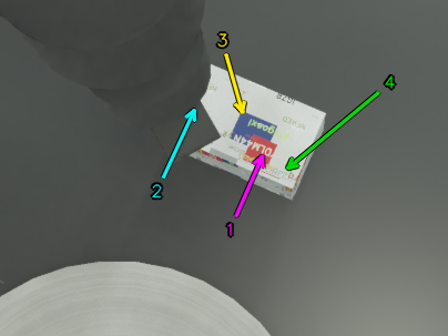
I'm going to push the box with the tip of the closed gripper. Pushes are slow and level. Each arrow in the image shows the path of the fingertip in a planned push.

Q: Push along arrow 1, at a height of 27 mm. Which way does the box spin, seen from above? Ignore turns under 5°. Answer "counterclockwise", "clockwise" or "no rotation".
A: counterclockwise
